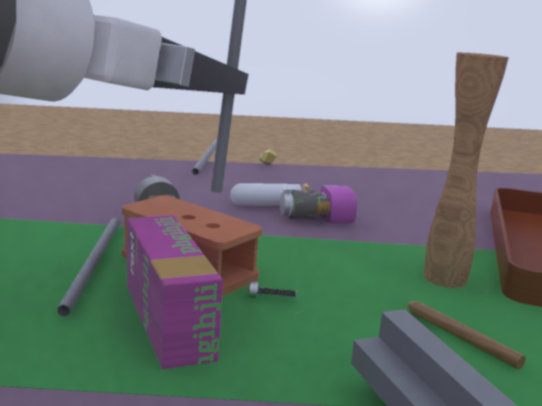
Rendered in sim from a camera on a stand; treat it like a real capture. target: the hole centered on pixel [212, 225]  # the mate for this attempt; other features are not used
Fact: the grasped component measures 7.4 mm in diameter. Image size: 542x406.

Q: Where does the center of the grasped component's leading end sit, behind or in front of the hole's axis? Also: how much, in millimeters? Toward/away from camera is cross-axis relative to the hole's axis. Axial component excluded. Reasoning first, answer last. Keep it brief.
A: Tip at (216,191), hole at (212,225)
Gap along the axis ≈ 18.0 mm
Pushed straight in, it lands at (215,218)
Its miss has a component of 7.5 px away from the viewer
Scale that way ≈ 0.52 px/mm
Offset = 7.5 / 0.52 = 14.4 mm
Answer: behind, 14.4 mm
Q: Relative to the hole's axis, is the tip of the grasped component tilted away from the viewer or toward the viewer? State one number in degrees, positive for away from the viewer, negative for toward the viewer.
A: -5
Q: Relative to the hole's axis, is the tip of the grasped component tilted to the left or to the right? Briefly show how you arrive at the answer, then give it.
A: Tip at (216,191)
50 mm back along its center line: (226,112)
If it were straight, that would be at (220,113)
The difference has a component of 6.2 px to the right
At about 1.63 px/mm, that's 6.2 / 1.63 = 3.8 mm
Its back end leans asin(3.8 / 50) = 4° that way, so its tip points to the left
Answer: left
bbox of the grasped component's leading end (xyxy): [210, 190, 222, 192]
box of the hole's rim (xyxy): [205, 223, 220, 228]
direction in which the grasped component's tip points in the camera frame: [-0.14, 0.97, 0.21]
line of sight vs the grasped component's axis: 78 deg
